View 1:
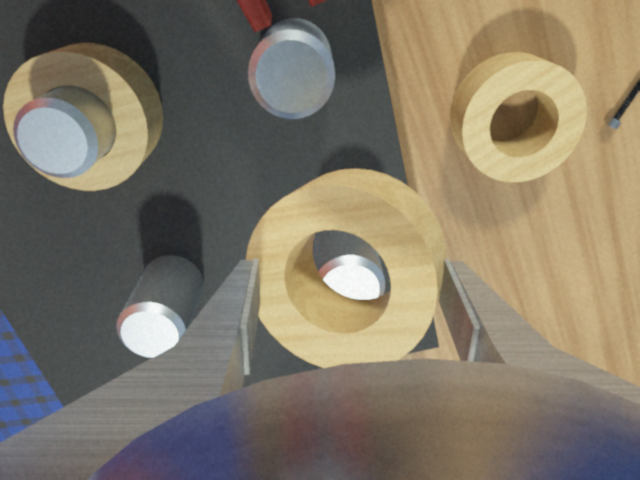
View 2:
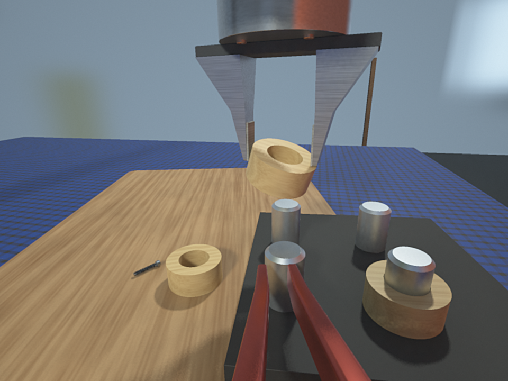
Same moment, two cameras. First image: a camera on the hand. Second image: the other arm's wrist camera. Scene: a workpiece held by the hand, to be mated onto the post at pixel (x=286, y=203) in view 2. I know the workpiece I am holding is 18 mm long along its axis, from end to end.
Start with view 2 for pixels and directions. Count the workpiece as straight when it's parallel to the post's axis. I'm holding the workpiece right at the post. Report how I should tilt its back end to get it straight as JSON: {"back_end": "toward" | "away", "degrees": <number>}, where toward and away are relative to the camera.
{"back_end": "away", "degrees": 14.1}
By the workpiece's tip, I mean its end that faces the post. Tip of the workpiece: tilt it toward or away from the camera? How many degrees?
Toward, 14.1°
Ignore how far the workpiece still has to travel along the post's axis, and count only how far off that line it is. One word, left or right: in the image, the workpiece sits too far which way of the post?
left
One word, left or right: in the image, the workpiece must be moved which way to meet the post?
right
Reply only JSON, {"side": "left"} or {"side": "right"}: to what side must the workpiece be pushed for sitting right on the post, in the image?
{"side": "right"}
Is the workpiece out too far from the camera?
No
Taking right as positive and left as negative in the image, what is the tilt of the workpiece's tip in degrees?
-15.5°
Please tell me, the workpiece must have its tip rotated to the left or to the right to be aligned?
To the right.
